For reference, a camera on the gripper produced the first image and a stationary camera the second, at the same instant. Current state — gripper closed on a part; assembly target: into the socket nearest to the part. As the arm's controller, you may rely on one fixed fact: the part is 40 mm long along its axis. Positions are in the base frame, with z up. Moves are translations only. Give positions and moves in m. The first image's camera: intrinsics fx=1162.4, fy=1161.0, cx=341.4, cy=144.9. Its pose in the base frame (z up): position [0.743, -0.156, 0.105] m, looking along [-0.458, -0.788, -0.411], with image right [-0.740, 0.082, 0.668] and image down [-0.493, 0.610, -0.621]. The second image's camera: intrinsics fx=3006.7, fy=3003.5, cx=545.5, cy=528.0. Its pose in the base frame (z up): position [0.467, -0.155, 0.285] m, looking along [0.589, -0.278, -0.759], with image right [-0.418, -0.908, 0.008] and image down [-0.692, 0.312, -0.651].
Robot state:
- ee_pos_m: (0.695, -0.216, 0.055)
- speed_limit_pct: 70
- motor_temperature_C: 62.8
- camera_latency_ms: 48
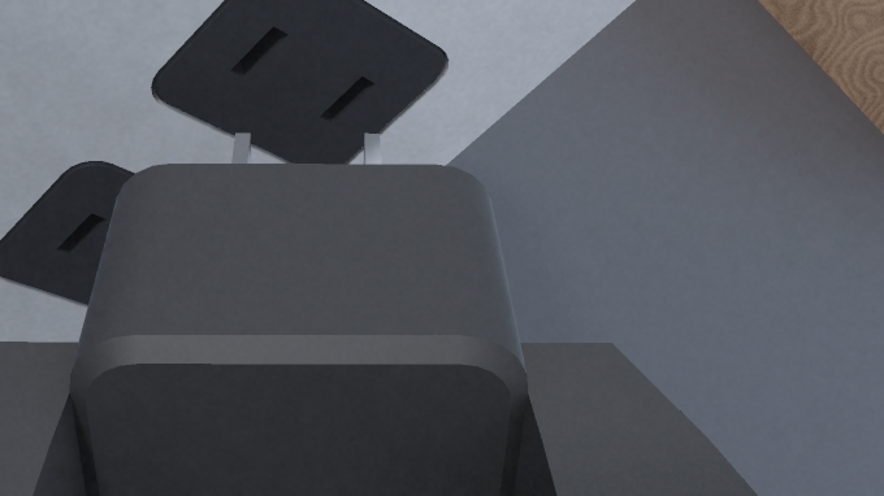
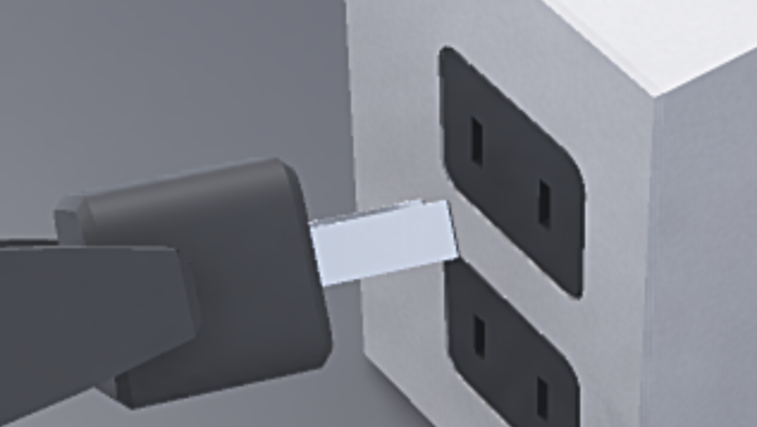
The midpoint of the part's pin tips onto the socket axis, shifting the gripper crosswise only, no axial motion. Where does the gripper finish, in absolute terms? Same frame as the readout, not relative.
(0.695, -0.216, 0.058)
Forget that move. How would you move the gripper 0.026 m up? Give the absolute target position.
(0.695, -0.216, 0.081)
